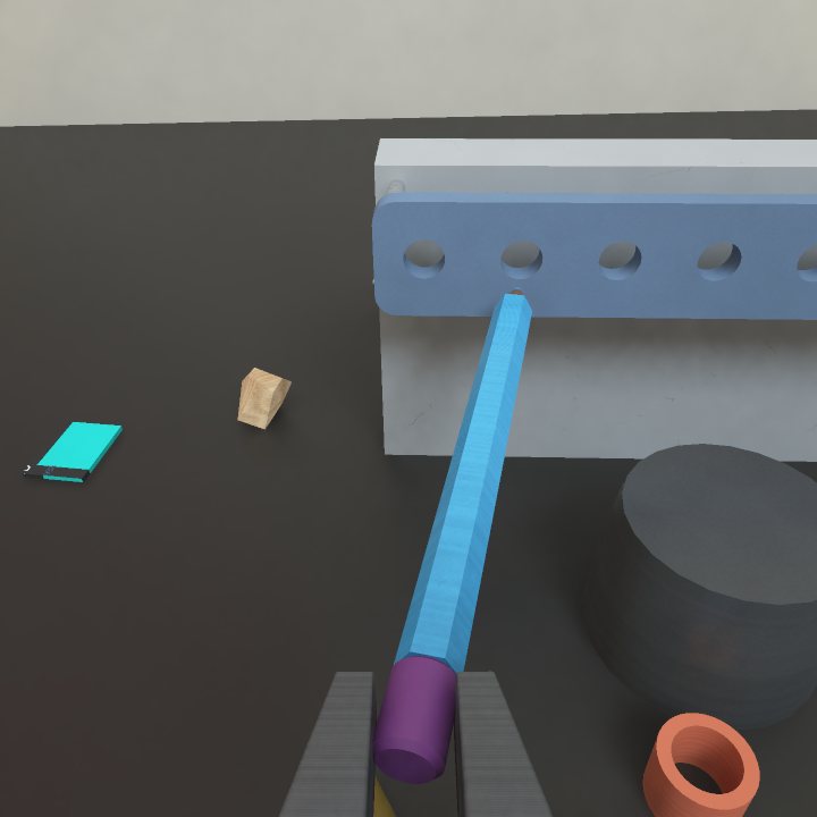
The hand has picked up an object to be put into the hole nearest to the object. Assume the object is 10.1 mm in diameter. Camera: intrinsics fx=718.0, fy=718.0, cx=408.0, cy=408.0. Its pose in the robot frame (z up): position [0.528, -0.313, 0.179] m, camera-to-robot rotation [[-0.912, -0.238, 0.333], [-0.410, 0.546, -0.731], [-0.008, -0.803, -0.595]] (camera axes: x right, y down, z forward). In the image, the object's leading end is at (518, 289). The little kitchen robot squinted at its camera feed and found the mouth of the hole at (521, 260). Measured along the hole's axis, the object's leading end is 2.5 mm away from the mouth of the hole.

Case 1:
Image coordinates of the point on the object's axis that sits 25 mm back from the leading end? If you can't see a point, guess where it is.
(507, 332)
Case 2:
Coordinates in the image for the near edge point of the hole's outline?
(517, 241)
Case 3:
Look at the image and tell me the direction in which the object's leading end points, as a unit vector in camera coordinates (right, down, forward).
[0.22, -0.57, 0.79]
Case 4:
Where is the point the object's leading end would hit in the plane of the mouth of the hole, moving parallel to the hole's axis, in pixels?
(517, 285)
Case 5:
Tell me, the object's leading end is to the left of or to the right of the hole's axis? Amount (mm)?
3 mm left
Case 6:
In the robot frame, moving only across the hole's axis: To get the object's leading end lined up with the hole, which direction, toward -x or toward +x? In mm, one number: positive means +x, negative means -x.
-1
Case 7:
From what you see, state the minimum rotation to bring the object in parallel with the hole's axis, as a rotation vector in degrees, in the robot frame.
[-1, 0, 11]
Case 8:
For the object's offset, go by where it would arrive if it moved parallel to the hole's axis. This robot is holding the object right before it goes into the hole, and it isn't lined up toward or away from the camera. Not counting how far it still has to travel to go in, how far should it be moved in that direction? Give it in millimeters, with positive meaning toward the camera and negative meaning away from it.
+7 mm
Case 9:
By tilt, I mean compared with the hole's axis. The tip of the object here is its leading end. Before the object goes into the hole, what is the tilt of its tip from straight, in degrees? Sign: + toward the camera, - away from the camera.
-4°
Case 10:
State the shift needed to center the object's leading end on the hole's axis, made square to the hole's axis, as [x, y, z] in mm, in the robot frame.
[-0.5, -0.2, 7.6]
